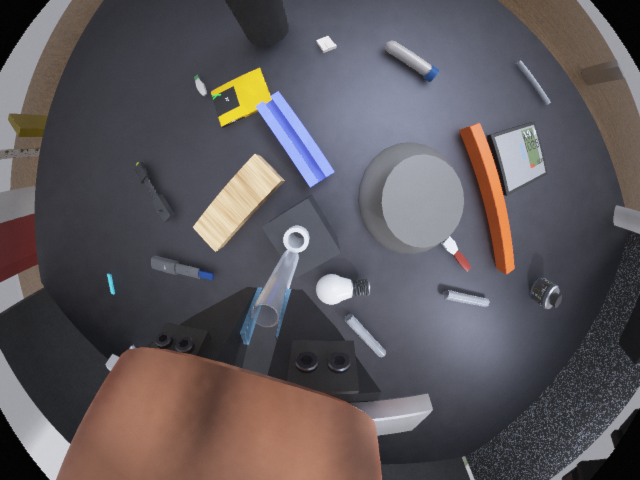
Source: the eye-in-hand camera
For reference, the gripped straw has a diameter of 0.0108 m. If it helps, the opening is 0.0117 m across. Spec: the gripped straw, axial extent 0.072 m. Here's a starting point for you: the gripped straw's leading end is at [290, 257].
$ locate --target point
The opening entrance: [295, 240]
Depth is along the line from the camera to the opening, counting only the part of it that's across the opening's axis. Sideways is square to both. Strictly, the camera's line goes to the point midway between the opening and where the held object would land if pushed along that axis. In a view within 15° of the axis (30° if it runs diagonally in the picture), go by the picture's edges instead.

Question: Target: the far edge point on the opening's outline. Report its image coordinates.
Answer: [292, 247]
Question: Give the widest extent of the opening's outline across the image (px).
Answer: 17 px
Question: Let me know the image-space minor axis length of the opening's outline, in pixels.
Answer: 17 px
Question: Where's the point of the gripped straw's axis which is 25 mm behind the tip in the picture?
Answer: [284, 270]
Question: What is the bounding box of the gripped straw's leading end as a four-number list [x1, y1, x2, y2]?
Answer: [282, 249, 298, 264]
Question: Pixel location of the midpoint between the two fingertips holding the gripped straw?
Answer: [275, 293]
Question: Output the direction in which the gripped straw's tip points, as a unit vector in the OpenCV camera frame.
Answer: [0.01, -0.23, 0.97]
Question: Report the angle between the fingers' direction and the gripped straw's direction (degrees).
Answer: 12 deg
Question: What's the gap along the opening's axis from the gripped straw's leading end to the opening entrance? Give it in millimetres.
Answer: 5.2 mm
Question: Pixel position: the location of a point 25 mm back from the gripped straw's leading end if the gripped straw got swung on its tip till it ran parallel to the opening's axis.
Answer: [284, 271]
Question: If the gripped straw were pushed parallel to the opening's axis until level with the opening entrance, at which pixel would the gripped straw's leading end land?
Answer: [291, 254]
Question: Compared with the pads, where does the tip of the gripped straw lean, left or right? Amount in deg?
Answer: 0 deg
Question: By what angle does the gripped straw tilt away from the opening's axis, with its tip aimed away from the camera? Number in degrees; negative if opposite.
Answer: 1
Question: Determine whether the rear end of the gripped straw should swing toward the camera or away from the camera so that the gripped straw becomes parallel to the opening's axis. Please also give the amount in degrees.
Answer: Away, 1 deg
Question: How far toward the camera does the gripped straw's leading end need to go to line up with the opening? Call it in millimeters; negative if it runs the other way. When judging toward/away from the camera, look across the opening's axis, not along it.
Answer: 10.6
